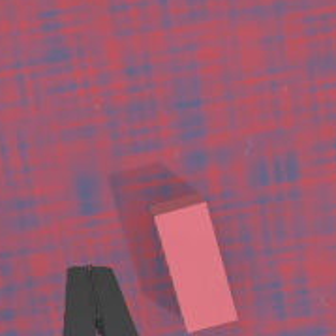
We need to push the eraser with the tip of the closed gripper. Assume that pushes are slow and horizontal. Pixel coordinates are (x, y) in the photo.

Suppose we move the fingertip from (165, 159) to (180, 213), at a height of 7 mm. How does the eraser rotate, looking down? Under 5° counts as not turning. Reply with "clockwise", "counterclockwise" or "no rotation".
no rotation
